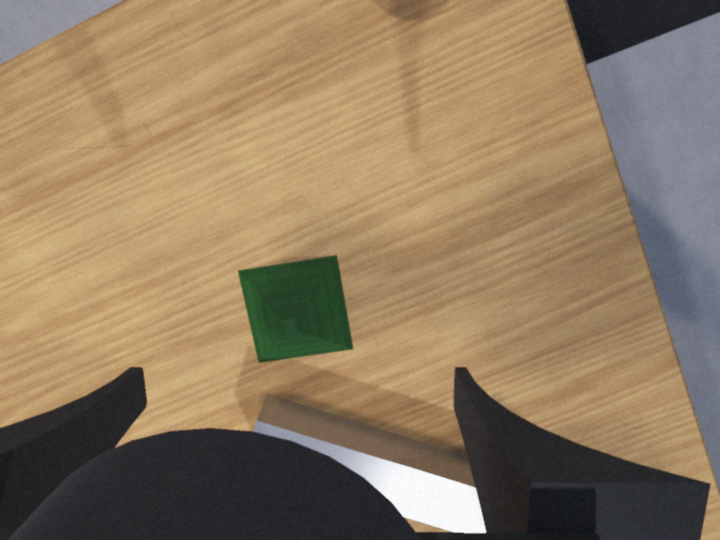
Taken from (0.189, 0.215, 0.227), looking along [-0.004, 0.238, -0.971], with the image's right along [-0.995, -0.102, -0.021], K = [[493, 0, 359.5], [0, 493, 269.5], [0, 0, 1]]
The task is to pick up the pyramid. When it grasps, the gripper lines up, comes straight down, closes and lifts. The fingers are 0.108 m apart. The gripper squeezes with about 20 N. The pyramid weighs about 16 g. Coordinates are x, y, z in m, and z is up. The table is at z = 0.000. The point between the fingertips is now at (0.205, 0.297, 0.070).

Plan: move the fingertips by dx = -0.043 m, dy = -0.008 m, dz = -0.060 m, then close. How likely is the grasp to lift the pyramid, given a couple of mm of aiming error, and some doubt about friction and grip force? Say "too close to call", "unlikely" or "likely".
unlikely

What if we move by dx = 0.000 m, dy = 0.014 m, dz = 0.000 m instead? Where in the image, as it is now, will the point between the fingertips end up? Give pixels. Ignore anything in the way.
(295, 423)

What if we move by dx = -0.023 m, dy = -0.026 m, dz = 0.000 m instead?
(371, 324)

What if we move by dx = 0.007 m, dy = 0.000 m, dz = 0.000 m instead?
(277, 383)

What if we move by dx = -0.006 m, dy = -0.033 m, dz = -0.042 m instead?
(332, 269)

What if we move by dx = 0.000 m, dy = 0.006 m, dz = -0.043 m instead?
(311, 351)

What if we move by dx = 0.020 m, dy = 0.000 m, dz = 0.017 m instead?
(229, 404)

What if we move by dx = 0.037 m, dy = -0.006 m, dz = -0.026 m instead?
(216, 332)

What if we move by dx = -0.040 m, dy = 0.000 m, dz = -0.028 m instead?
(407, 364)
